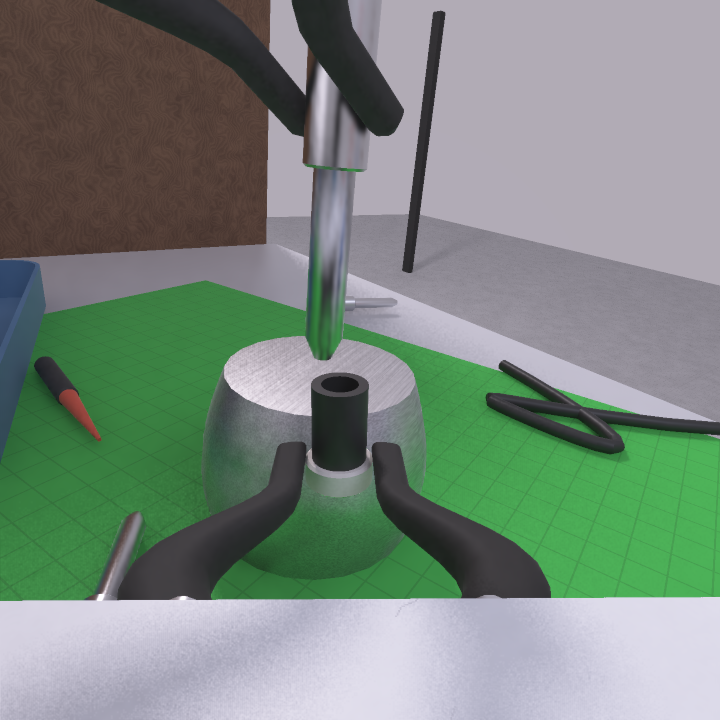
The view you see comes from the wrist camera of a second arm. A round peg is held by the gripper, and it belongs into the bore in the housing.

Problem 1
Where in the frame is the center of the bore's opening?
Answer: [340, 384]
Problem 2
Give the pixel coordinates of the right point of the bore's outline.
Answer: [358, 384]
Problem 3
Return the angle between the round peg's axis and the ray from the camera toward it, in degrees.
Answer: 67.9°
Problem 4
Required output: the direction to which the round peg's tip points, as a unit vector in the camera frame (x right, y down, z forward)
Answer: [-0.09, 0.92, 0.38]
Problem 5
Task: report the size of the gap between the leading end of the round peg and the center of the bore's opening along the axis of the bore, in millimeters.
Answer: 6.9 mm
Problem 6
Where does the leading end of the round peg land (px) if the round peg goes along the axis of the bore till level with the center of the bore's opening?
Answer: [322, 387]
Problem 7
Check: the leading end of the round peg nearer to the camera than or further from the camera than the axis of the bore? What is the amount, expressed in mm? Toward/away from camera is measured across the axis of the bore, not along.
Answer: Nearer, 1.9 mm
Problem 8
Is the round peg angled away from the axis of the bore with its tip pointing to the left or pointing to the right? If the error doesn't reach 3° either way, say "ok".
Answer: Left
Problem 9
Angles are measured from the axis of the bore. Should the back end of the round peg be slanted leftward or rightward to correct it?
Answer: It should be slanted leftward.
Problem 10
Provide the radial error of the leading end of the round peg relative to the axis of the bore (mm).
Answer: 4.1 mm
